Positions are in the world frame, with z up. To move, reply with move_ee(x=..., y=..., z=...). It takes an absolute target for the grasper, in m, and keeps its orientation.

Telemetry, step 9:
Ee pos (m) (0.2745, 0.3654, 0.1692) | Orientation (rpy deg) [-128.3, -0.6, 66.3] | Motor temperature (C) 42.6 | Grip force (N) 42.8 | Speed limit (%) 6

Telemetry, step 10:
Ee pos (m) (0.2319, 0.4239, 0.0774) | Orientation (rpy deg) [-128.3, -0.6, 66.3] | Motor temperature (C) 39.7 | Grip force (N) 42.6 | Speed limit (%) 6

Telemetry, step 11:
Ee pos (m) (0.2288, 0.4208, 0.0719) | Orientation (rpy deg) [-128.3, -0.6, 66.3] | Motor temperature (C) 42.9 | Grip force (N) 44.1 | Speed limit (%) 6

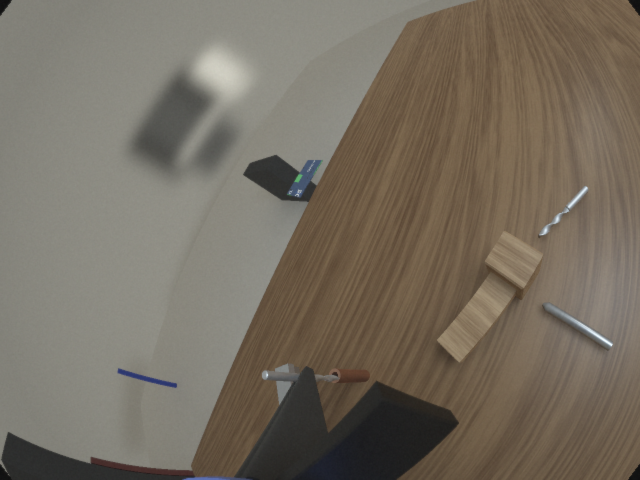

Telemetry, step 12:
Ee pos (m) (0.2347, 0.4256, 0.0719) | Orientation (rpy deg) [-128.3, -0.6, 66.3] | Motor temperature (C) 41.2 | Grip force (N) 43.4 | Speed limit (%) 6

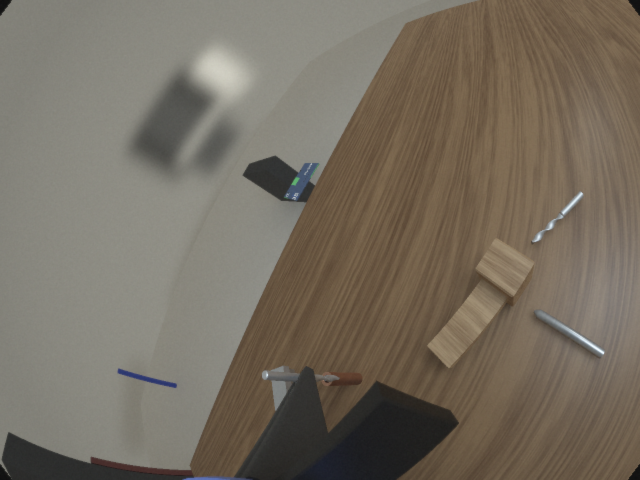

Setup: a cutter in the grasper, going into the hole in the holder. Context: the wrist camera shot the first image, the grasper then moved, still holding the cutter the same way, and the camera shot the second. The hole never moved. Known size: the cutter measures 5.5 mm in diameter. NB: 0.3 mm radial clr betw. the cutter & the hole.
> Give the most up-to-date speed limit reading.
6%
